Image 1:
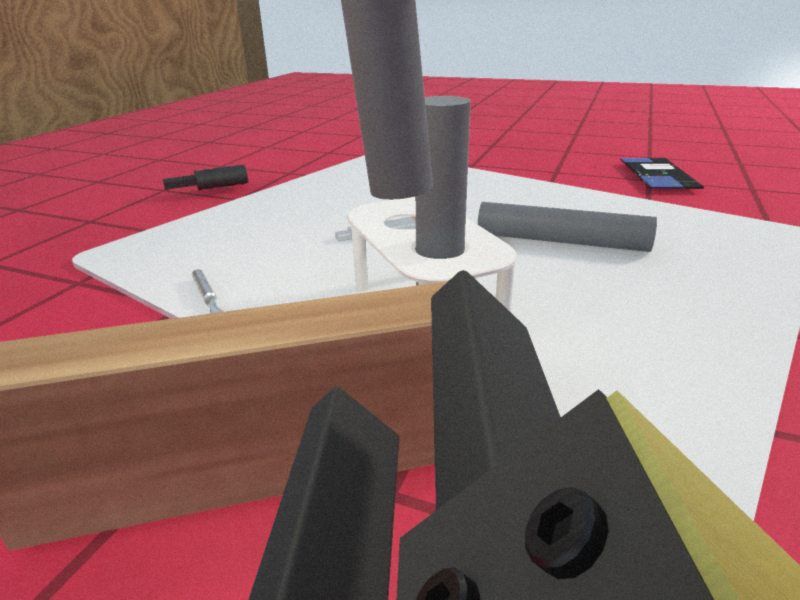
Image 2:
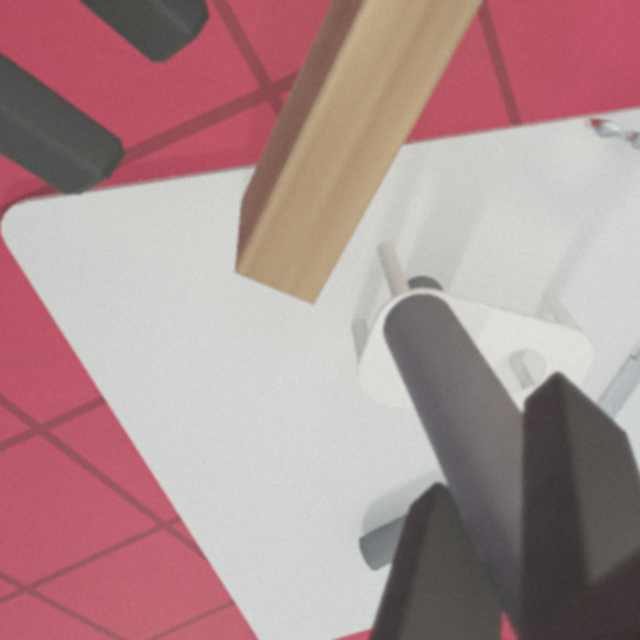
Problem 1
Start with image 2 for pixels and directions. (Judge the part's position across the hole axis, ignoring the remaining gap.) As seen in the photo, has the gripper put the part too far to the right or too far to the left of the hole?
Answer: It has put it too far to the left.

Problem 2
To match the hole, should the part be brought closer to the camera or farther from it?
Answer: Farther

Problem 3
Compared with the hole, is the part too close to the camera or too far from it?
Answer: Too close

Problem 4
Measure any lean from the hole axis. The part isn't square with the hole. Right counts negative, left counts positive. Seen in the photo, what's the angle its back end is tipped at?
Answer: -5°

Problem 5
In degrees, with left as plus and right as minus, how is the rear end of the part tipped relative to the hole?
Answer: -5°

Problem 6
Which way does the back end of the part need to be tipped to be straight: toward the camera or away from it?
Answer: The back end needs to be tipped away from the camera.
